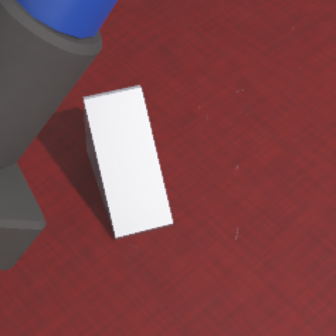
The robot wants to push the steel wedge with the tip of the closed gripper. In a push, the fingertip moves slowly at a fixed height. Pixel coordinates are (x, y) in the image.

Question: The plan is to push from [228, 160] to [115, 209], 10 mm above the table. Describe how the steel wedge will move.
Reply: It slides, and turns clockwise by about 50° (seen from above).
